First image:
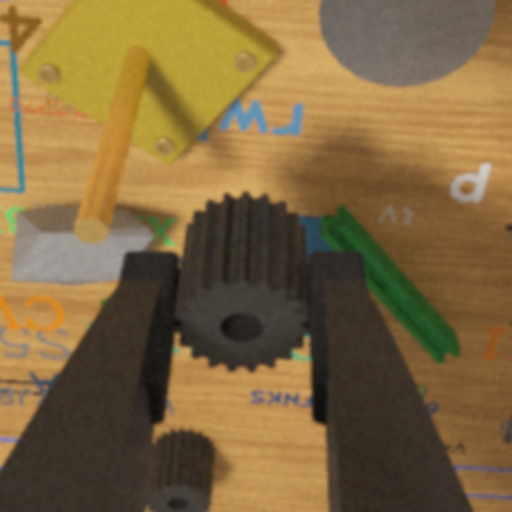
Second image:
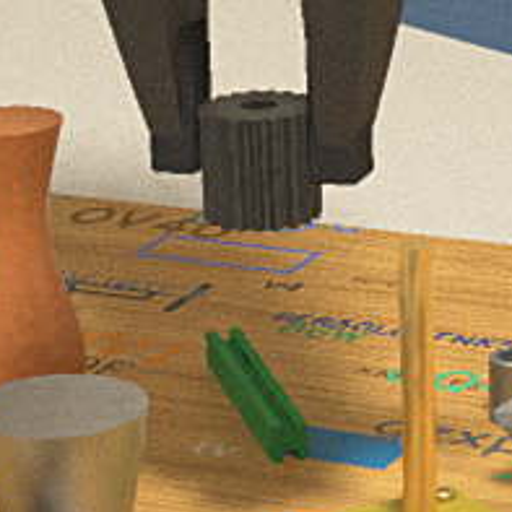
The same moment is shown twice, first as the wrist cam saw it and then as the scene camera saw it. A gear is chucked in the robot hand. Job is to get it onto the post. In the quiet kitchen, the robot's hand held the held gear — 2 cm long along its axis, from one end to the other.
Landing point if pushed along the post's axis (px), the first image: (246, 221)
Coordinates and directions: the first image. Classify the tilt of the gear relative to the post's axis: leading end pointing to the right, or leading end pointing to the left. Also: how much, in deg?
0 degrees
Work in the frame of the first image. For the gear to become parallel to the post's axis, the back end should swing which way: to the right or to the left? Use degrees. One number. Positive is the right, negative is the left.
0
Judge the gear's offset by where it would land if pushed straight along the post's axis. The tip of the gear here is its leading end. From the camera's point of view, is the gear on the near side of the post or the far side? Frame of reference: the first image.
The near side.
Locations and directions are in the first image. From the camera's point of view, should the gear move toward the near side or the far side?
Toward the far side.
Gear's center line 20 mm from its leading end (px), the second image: (258, 106)
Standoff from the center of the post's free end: 3.9 mm
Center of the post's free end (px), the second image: (415, 243)
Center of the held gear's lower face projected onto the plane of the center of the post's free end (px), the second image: (263, 236)
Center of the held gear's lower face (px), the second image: (262, 215)
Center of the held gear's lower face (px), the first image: (246, 237)
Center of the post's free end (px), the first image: (91, 231)
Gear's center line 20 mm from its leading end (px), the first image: (241, 327)
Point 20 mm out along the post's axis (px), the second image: (414, 133)
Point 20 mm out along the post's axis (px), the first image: (68, 317)
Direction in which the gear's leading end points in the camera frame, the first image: [0.00, -0.51, 0.86]
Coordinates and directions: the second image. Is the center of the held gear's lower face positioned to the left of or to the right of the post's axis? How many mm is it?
Left, 27.3 mm
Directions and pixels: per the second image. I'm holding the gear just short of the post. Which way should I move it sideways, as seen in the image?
Right.
